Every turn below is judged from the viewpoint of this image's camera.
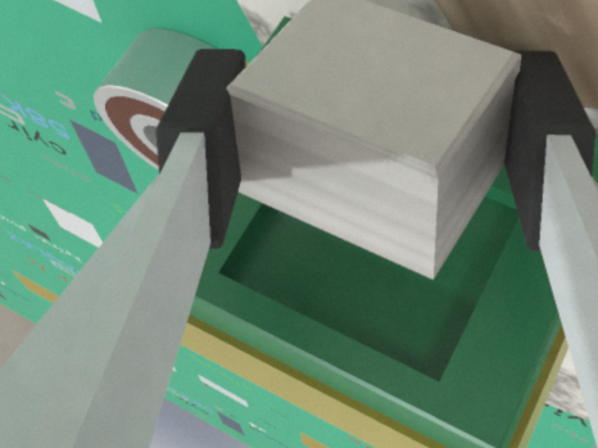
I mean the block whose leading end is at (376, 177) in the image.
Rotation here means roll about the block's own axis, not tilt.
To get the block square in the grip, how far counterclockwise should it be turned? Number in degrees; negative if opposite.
+29
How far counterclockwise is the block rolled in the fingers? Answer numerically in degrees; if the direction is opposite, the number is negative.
-29
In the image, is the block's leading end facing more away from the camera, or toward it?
Away
